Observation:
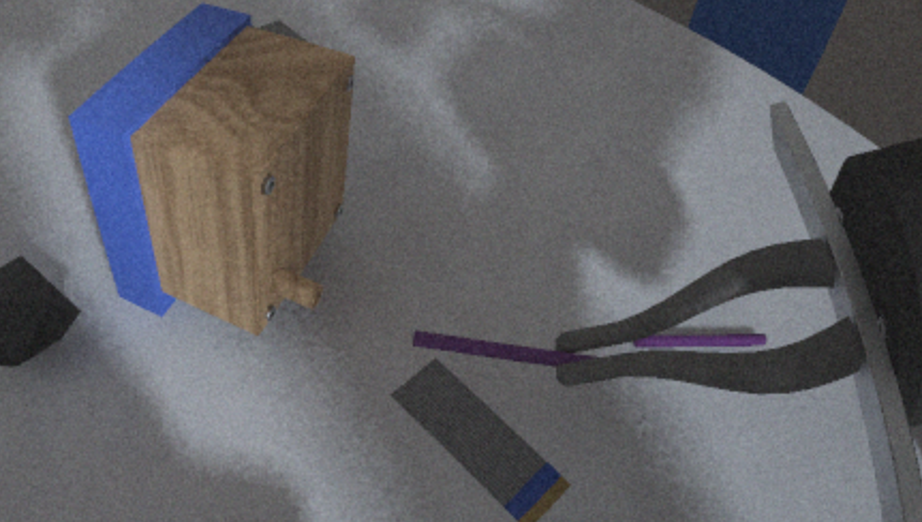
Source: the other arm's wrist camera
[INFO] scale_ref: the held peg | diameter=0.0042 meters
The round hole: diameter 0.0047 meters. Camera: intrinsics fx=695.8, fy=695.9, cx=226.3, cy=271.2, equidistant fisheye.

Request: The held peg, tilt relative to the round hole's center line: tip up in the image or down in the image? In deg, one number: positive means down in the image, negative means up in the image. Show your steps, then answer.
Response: Tip at (413, 338)
30 mm back along its center line: (523, 354)
If it were straight, that would be at (517, 383)
The difference has a component of 29.0 px up in the image
At about 3.85 px/mm, that's 29.0 / 3.85 = 7.5 mm
Its tail end leans asin(7.5 / 30) = 14° that way, so its tip points down in the image
Answer: 14

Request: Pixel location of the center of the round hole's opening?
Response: (317, 297)

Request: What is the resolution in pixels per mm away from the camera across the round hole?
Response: 0.8

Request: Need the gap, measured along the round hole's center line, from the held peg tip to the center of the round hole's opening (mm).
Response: 29.0 mm

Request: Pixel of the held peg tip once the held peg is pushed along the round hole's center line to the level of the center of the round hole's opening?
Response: (315, 295)
